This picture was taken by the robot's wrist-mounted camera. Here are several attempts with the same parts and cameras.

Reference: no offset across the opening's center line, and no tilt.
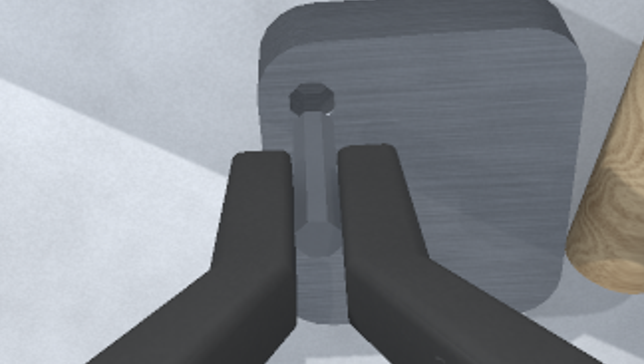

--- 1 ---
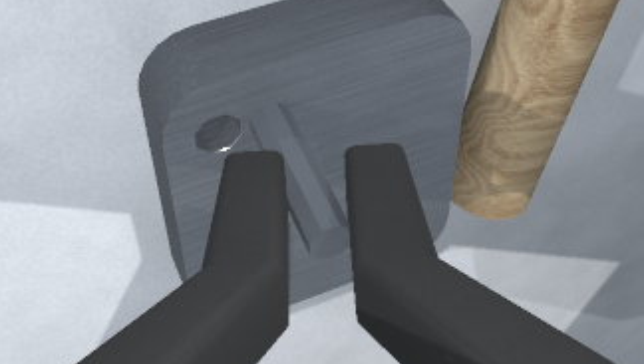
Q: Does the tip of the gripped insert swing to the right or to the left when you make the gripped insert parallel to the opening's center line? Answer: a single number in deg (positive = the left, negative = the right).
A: +2
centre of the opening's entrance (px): [219, 134]

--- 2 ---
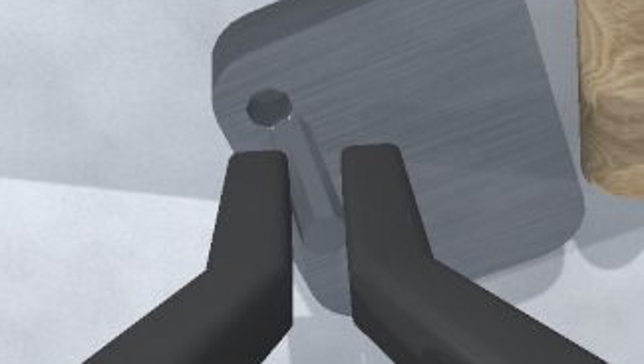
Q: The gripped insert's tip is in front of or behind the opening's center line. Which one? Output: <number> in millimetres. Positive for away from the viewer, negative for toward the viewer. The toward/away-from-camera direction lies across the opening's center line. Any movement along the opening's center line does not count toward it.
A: -0.1
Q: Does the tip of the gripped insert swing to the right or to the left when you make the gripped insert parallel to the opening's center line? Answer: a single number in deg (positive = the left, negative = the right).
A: -6
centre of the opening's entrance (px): [269, 109]

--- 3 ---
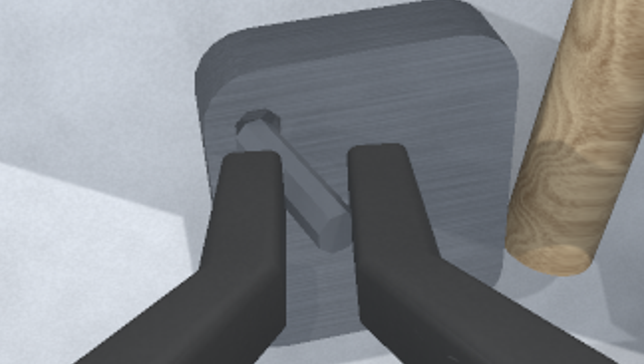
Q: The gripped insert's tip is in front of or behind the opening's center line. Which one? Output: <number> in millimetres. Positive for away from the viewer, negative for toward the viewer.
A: -2.8
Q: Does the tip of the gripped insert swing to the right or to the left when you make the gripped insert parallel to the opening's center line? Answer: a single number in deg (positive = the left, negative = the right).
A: -17
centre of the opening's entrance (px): [258, 129]

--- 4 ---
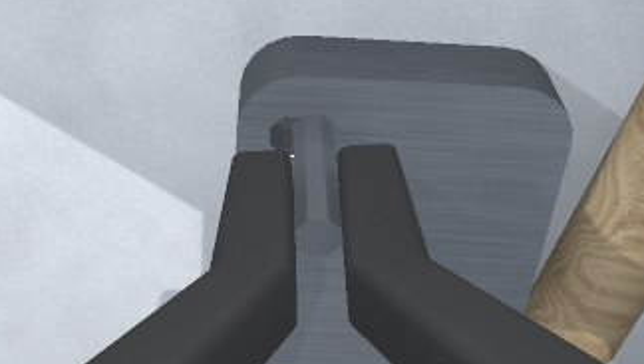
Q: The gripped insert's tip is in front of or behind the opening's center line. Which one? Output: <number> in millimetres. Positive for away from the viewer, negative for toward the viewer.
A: -1.3
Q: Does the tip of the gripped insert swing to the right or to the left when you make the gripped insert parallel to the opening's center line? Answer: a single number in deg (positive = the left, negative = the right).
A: 0
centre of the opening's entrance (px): [293, 137]

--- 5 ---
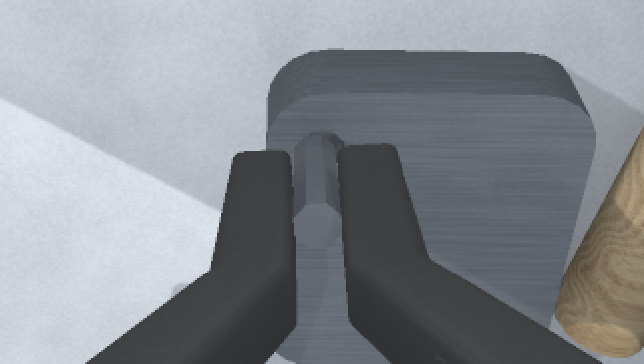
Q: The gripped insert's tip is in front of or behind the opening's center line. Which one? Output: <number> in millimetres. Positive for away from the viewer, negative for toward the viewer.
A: -1.8
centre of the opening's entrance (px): [321, 150]

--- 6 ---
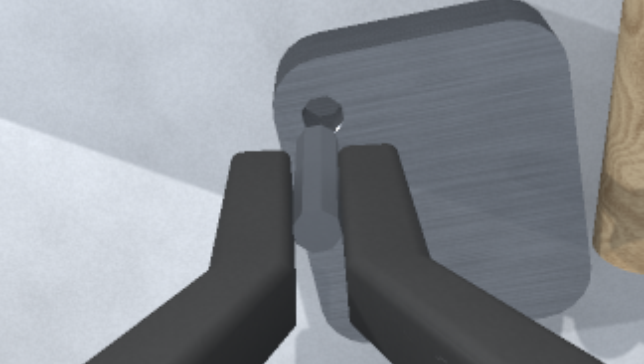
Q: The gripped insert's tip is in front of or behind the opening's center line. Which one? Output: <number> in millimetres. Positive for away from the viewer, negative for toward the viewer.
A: -5.9
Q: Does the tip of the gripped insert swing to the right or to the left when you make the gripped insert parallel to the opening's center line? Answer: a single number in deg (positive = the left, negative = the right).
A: 0
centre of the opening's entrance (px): [322, 116]
